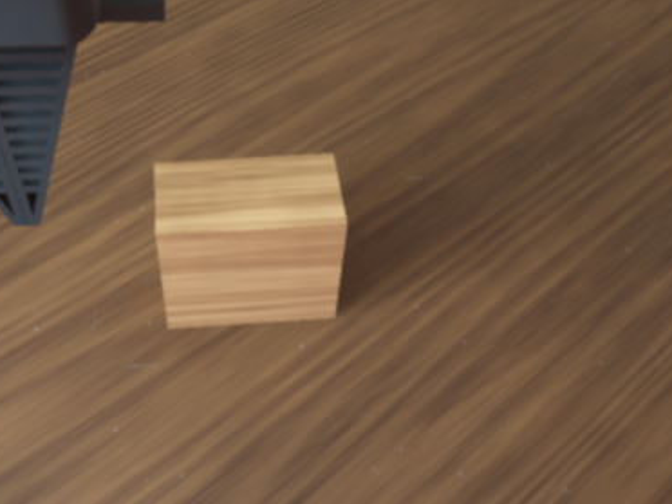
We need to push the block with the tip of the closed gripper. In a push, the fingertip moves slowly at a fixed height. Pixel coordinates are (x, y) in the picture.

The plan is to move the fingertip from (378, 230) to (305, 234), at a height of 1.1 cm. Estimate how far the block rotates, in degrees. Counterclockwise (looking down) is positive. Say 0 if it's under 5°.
14
